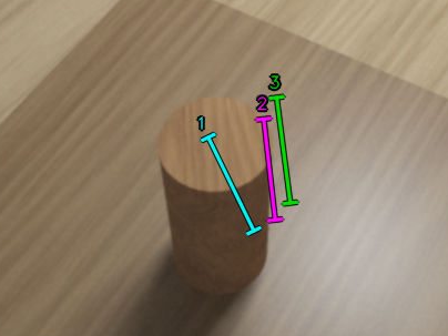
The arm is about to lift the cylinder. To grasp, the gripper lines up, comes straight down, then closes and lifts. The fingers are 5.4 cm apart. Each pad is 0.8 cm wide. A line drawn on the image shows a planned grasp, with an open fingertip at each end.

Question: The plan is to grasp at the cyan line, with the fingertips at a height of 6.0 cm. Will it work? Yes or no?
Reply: Yes
